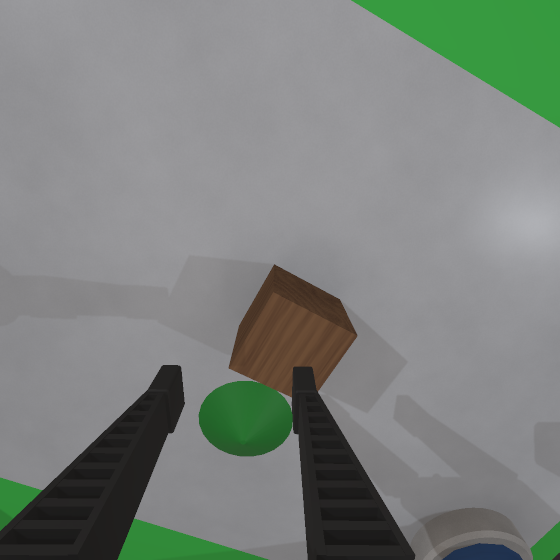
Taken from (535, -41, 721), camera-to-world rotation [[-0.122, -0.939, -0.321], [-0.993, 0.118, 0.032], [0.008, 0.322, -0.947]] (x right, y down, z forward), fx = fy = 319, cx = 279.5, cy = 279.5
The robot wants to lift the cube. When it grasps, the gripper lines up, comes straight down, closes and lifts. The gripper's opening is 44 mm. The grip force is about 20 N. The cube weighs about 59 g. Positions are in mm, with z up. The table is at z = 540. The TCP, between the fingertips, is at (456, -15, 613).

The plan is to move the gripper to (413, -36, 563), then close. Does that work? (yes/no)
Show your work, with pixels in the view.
Open fingertips: (257, 388) and (331, 389)
Their height above the table: 23 mm
Way in: clear.
The fingers overlap it by 21 mm from their tips.
They meet a corner or a slope.
That's too steep for friction to hold.
Answer: no
